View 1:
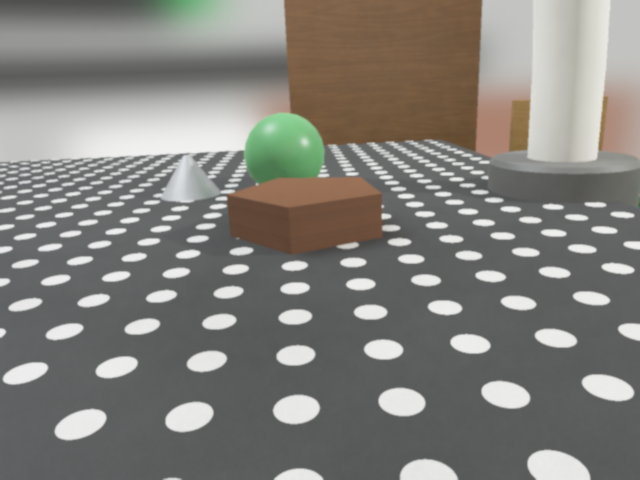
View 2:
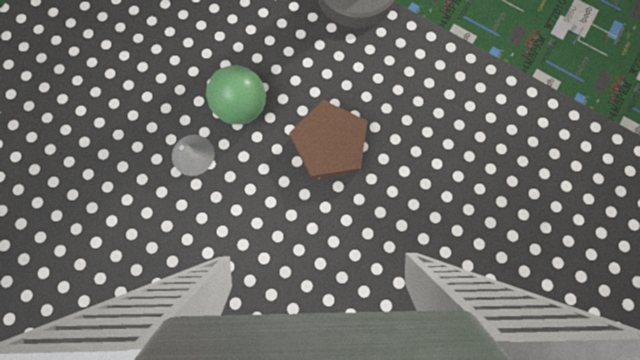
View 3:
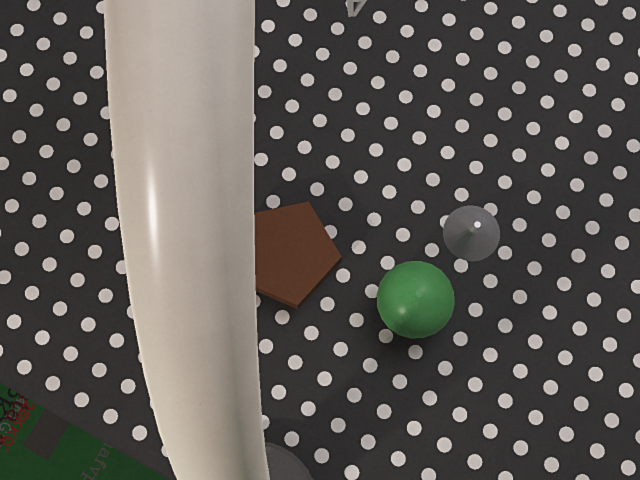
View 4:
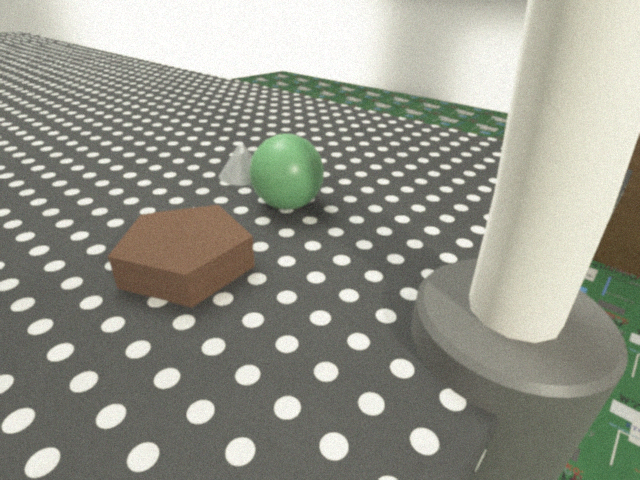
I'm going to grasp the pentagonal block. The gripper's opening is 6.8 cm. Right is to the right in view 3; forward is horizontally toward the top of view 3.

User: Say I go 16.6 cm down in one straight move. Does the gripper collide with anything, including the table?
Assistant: No.
